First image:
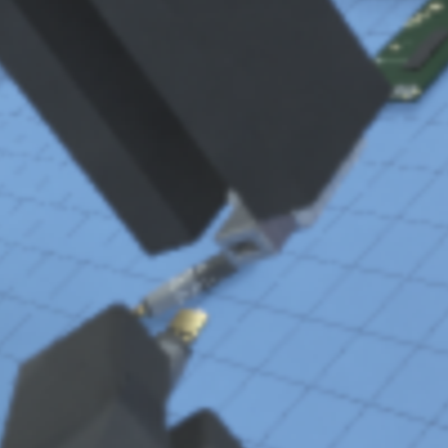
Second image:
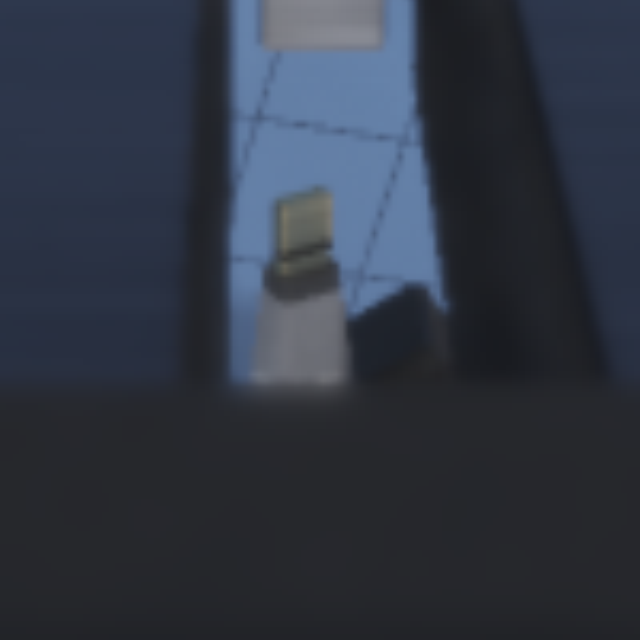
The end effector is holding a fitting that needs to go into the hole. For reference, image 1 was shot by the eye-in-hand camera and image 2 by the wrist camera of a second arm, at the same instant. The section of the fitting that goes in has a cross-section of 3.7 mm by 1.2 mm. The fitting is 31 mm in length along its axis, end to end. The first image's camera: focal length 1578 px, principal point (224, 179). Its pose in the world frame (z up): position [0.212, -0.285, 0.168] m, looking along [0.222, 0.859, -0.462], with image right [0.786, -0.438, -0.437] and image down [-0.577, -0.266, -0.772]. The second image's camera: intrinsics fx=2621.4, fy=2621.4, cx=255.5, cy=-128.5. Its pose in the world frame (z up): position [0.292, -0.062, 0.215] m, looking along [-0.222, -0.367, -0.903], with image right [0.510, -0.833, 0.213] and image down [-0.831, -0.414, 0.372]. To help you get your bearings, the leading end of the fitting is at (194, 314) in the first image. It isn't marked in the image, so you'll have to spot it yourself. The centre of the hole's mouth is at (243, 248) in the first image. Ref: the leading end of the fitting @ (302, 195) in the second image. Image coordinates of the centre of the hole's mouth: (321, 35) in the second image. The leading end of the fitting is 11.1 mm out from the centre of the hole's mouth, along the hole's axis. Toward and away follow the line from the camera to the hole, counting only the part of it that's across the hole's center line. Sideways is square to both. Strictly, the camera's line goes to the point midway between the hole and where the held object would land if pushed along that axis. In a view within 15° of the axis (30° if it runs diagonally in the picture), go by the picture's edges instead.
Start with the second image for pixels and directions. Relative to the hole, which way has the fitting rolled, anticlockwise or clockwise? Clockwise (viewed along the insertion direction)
clockwise
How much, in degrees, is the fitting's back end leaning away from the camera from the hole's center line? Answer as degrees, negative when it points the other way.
0
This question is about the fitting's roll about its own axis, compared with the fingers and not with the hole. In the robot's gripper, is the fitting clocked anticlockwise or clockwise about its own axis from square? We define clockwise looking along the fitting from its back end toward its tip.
clockwise
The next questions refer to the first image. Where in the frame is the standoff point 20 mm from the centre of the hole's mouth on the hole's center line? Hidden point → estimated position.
(162, 365)
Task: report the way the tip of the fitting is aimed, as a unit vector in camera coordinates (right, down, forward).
[0.45, -0.62, 0.64]
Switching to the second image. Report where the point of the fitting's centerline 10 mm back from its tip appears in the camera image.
(301, 334)
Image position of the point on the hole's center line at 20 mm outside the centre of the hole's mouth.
(319, 322)
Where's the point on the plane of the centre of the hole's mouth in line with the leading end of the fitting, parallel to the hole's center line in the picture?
(304, 34)
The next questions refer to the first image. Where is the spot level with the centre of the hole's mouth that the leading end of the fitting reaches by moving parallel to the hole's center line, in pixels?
(238, 251)
